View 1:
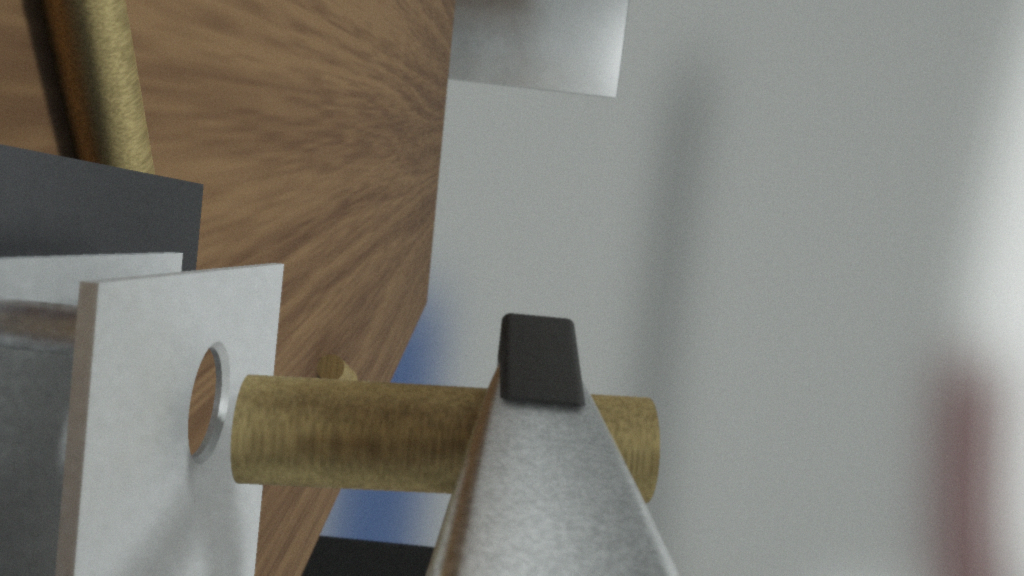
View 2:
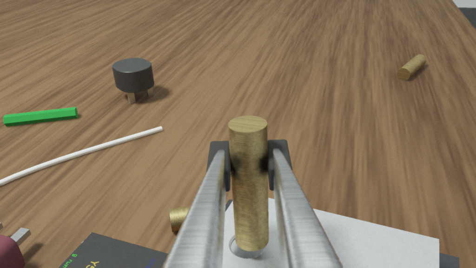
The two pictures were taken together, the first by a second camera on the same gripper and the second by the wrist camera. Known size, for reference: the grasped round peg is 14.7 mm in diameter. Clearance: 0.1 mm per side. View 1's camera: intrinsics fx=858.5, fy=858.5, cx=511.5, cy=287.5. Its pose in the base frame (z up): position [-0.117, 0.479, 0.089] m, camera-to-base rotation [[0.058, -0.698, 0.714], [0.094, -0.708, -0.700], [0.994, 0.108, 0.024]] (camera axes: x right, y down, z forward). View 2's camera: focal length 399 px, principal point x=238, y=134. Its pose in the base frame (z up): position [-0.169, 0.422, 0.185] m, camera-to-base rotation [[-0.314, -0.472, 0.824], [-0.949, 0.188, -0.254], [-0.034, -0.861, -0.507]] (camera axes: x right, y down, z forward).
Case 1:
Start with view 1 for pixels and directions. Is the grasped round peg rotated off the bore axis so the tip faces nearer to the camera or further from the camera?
nearer
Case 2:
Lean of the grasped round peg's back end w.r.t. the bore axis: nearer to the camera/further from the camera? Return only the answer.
further
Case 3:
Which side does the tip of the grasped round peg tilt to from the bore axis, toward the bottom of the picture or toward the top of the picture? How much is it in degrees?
3 deg down
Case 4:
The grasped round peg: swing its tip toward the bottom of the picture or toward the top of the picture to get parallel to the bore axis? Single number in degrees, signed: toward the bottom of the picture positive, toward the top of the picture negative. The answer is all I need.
-3
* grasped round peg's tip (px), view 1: x=244, y=428
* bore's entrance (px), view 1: x=210, y=402
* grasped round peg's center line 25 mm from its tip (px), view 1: x=428, y=438
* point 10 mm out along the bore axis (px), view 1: x=283, y=410
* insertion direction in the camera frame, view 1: [-0.99, -0.11, -0.02]
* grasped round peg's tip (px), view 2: x=252, y=239
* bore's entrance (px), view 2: x=247, y=244
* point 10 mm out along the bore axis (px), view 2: x=246, y=227
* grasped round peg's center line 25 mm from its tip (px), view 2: x=250, y=191
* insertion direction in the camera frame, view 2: [0.03, 0.86, 0.51]
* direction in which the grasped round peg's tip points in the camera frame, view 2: [0.05, 0.89, 0.45]
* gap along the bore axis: 0.0052 m
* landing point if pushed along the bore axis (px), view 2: x=252, y=247
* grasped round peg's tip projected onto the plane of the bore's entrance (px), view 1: x=205, y=424
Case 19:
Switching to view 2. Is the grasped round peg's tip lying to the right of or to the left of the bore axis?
right
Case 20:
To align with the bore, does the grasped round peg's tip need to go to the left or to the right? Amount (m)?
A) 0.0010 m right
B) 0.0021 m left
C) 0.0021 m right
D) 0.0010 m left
B
